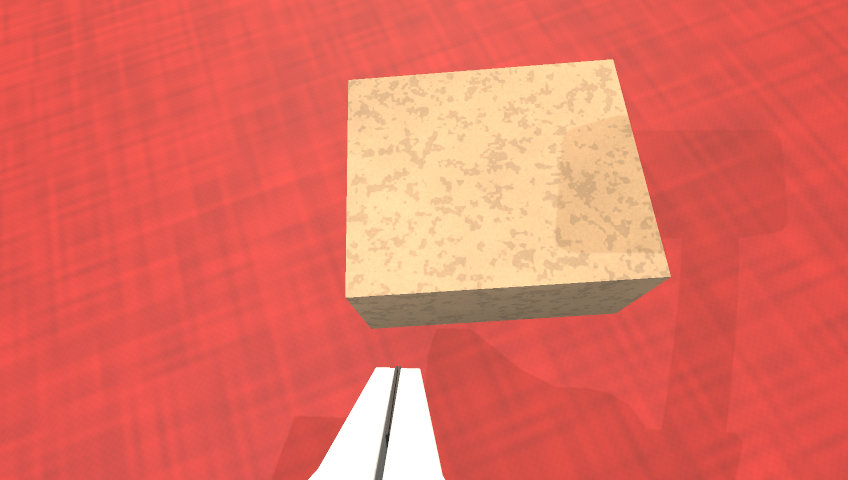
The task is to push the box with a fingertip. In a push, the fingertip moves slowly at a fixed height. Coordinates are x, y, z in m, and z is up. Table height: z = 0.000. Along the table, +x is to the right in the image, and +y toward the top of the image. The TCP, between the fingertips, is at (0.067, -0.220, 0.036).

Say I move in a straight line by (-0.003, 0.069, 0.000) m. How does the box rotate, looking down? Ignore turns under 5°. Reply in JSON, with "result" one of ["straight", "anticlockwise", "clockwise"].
{"result": "clockwise"}

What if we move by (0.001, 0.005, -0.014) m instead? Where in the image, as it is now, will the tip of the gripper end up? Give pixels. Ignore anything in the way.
(407, 363)

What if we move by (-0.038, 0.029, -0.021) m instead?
(299, 296)

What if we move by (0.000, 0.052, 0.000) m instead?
(402, 208)

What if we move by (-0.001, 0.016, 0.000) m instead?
(397, 321)

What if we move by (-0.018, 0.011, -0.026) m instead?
(354, 352)

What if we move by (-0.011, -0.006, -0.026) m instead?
(373, 403)

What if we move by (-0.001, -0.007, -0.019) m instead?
(400, 406)
